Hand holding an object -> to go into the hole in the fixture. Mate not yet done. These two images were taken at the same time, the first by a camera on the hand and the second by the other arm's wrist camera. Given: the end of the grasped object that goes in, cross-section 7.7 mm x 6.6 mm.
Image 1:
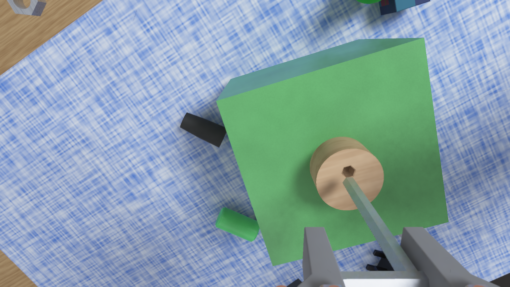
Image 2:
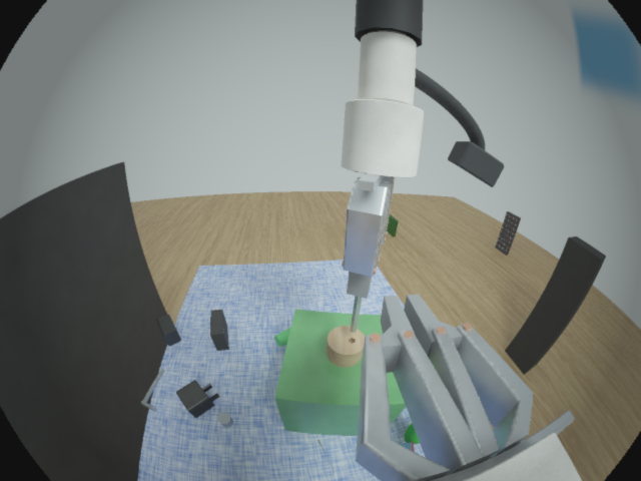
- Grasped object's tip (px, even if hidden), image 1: [348, 182]
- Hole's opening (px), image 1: [348, 172]
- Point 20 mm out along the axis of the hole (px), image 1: [358, 186]
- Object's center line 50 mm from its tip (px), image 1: [382, 234]
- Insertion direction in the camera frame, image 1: [0.00, -0.31, 0.95]
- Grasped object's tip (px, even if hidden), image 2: [353, 330]
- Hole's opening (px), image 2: [351, 340]
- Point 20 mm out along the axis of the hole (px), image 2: [354, 328]
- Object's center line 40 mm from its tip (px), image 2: [357, 303]
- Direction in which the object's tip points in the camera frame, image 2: [-0.03, 0.90, 0.44]
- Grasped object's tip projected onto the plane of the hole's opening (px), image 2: [351, 337]
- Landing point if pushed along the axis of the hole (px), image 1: [343, 173]
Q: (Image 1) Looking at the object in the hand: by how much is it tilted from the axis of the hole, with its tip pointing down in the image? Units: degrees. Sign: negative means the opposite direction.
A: -1
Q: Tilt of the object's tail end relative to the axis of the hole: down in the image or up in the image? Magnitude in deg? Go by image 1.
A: Down, 1°
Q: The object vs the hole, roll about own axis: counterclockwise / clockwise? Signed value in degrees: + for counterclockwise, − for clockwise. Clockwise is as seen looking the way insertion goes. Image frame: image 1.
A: -17
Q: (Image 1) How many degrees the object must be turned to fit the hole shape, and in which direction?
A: 17° counterclockwise
